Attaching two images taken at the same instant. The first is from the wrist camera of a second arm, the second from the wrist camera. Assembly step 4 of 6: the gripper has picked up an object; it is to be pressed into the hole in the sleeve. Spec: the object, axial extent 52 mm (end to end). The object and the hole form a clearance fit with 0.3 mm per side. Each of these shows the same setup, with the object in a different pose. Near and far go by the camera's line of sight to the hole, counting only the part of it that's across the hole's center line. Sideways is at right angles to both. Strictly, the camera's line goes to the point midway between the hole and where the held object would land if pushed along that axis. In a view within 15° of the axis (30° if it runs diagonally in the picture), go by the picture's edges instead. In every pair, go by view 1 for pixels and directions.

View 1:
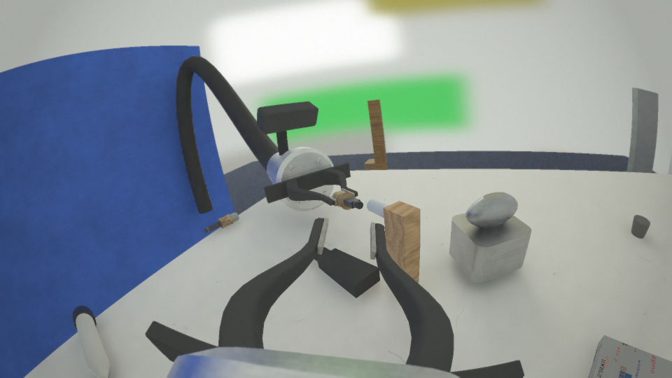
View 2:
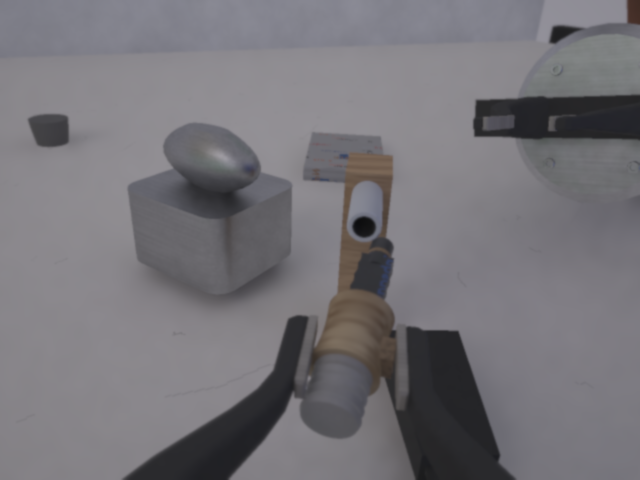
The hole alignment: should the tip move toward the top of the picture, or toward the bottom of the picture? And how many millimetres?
4.0 mm up

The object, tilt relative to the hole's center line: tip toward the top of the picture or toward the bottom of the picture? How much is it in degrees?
3 degrees up

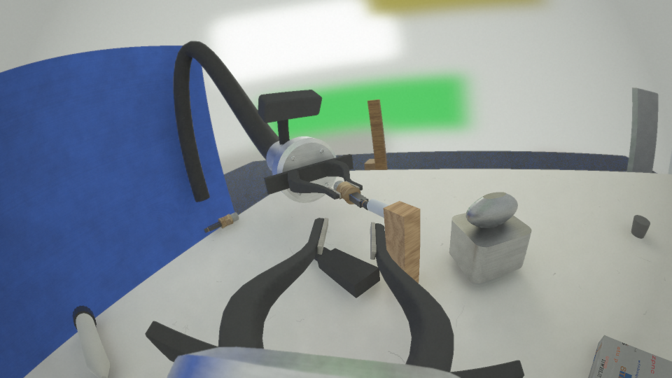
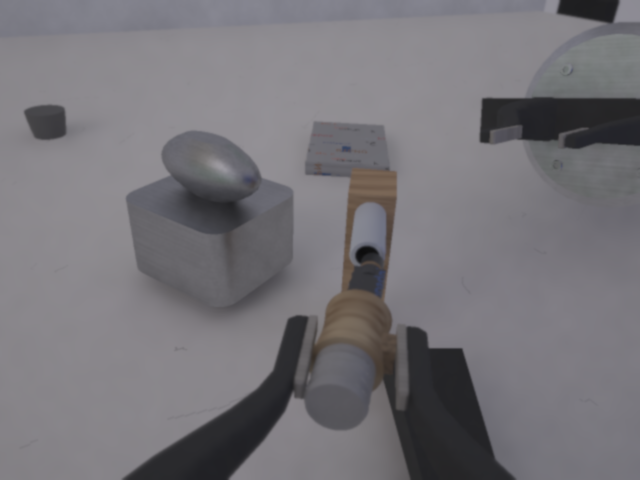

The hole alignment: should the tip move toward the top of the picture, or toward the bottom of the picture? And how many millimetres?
2.0 mm up

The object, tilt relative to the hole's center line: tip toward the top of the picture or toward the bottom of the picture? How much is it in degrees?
5 degrees down

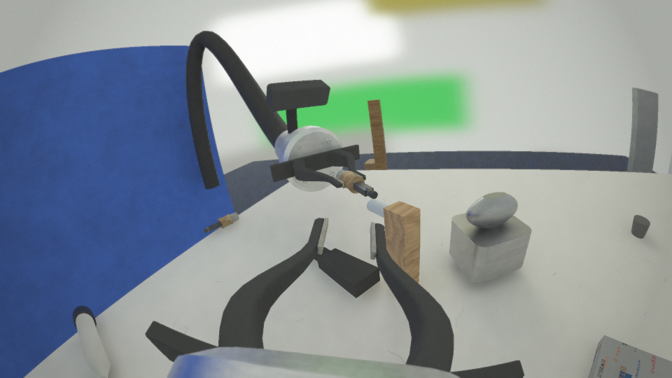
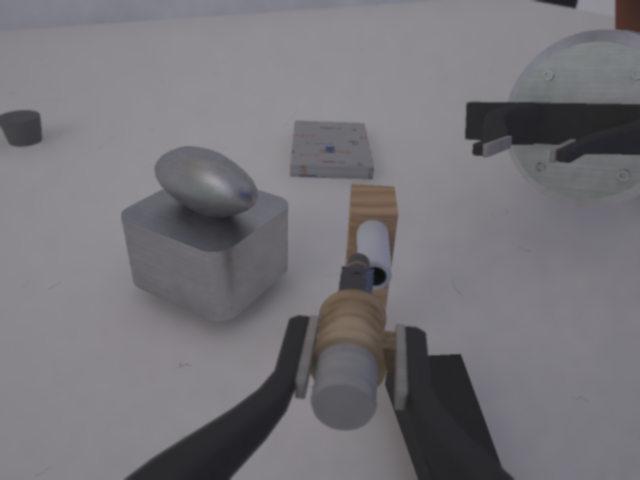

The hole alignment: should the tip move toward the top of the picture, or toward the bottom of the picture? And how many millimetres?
7.1 mm down

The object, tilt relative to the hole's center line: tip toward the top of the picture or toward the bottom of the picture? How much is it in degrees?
6 degrees down
